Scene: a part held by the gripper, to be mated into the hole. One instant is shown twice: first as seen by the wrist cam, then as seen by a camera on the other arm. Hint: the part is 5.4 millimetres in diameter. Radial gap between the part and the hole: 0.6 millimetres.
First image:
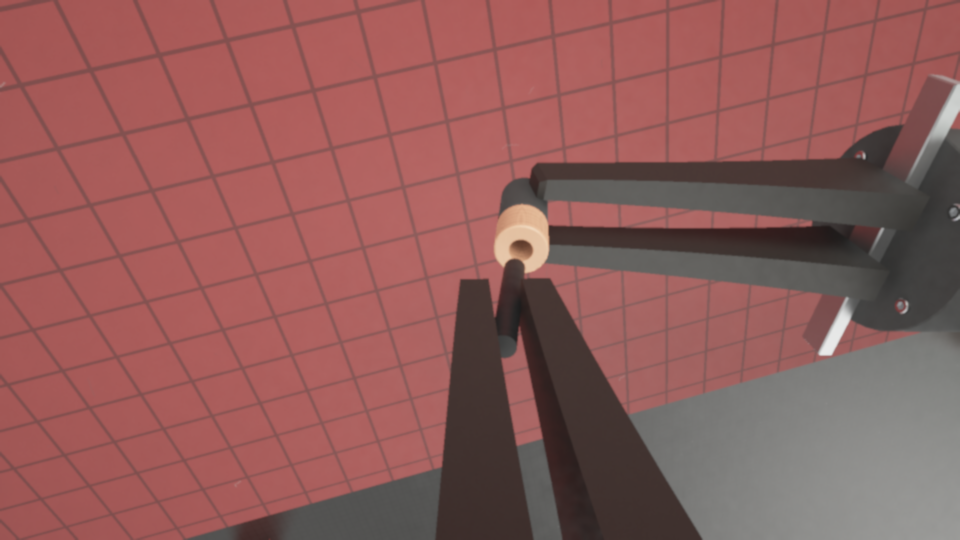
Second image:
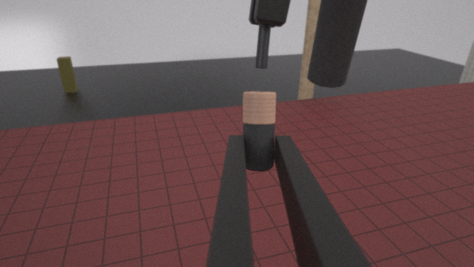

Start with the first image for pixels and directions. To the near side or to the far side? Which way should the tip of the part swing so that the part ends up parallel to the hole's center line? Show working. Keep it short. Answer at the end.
If it were straight, the part would be seen about 30° from end-on
It's seen about 26° from end-on
Its rear end leans 30 - 26 = 4° to the near side, so its tip points to the far side
Final answer: near side

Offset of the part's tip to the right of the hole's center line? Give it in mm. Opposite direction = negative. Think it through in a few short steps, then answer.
Tip at (514, 267), hole at (521, 250)
Gap along the axis ≈ 10.8 mm
Pushed straight in, it lands at (516, 247)
Its miss has a component of 4.9 px left
Scale that way ≈ 3.73 px/mm
Offset = 4.9 / 3.73 = 1.3 mm
Final answer: -1.3
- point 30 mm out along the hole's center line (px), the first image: (516, 312)
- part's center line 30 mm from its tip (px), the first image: (506, 328)
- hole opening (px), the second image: (259, 92)
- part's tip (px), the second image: (261, 68)
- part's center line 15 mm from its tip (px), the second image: (264, 33)
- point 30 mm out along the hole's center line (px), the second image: (261, 22)
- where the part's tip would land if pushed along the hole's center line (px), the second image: (260, 92)
